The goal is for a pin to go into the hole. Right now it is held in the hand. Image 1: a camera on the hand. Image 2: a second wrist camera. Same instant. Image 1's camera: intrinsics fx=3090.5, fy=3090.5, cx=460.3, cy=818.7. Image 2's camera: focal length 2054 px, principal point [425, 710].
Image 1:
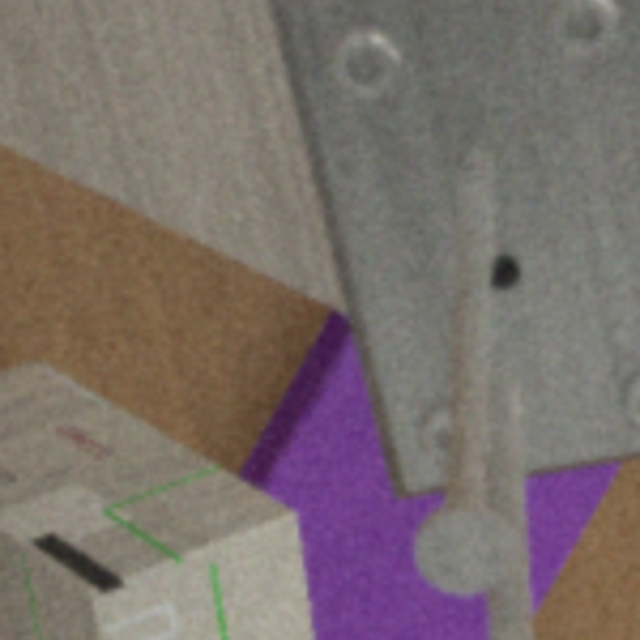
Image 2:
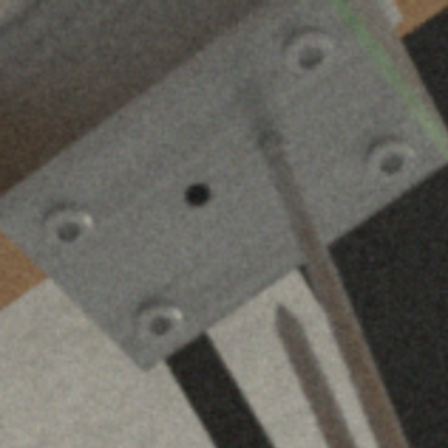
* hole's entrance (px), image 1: [501, 272]
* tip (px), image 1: [498, 366]
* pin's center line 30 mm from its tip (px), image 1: [509, 605]
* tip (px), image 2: [277, 303]
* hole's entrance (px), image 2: [197, 195]
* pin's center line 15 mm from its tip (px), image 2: [323, 405]
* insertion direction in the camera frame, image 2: [-0.26, -0.71, 0.66]
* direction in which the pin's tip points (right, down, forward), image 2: [-0.30, -0.71, 0.64]
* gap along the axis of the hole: 20.8 mm
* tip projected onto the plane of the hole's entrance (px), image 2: [231, 178]
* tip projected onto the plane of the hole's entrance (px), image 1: [501, 223]
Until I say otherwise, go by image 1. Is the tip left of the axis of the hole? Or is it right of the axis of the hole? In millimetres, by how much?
left, 0.1 mm
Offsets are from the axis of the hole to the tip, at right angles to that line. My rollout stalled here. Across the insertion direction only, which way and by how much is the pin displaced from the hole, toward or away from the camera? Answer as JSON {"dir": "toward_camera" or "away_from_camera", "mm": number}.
{"dir": "toward_camera", "mm": 3.6}
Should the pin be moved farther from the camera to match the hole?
Yes
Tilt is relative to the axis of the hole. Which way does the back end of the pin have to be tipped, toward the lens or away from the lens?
Away from the lens
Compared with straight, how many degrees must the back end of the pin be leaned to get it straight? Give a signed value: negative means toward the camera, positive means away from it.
+2.4°
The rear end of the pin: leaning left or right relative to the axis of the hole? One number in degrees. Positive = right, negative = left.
+1.5
